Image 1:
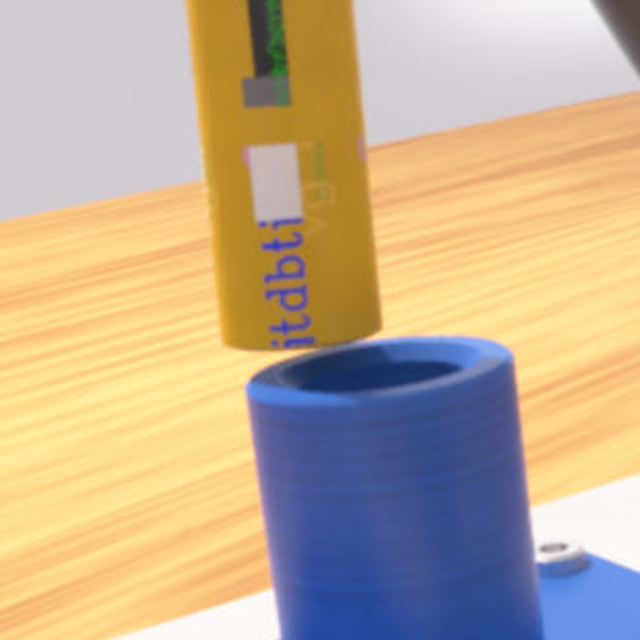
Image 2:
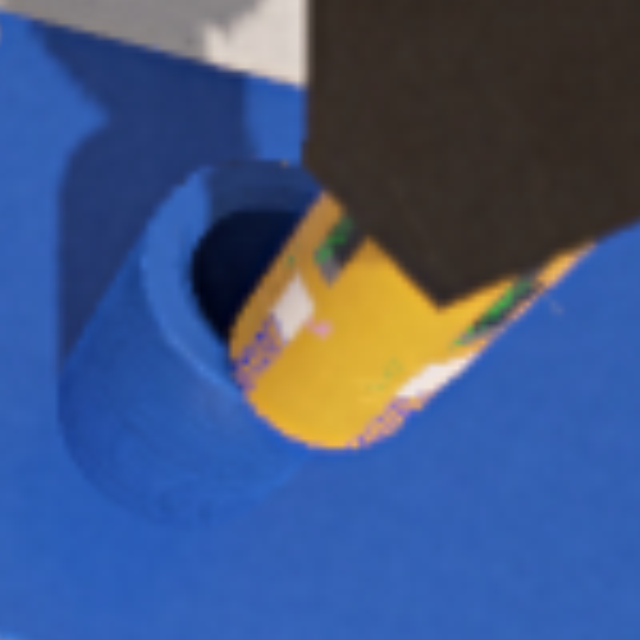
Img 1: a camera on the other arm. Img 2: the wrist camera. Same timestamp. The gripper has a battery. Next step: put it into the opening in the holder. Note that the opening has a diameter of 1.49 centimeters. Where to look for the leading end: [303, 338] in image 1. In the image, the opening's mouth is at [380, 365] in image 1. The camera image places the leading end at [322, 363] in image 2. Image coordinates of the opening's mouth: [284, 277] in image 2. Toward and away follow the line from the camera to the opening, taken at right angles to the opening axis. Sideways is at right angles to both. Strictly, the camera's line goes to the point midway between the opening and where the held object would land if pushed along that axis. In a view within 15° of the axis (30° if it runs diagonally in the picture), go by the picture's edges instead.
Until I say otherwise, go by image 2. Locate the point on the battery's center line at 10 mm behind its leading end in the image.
[365, 313]
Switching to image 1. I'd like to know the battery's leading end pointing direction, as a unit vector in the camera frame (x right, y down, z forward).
[0.07, 0.98, 0.16]
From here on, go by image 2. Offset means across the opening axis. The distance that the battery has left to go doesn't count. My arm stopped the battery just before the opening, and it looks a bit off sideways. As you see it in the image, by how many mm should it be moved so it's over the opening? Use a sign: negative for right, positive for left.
+7 mm
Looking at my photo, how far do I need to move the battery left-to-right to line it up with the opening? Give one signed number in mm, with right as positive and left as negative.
-7 mm
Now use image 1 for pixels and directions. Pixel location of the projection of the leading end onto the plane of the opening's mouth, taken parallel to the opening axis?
[306, 361]
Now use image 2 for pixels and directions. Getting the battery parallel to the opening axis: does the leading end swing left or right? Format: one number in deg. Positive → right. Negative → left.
-2
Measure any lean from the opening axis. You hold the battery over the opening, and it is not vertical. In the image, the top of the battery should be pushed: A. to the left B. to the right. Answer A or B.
B
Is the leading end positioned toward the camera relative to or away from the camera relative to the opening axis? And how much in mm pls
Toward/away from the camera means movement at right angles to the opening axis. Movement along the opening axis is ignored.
toward, 6 mm
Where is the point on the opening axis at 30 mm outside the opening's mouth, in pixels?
[444, 81]
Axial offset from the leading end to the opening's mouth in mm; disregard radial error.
2 mm
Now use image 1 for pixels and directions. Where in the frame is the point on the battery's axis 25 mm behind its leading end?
[275, 55]
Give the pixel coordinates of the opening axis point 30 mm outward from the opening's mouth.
[337, 17]
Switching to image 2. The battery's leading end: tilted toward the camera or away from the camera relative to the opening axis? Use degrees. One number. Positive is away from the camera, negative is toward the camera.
3
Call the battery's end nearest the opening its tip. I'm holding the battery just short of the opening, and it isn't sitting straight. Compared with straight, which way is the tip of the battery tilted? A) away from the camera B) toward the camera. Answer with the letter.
A
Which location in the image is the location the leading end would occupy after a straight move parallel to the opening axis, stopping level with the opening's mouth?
[312, 373]
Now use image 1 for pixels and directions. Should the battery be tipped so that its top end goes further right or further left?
left
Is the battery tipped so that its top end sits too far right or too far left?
right
